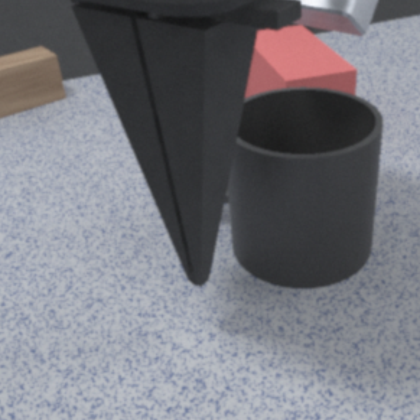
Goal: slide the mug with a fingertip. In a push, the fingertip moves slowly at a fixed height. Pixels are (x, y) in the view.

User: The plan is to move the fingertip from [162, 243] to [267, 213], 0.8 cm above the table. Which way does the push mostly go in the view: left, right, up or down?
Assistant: right

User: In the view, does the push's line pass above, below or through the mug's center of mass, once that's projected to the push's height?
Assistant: Above it

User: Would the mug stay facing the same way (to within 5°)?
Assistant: No.
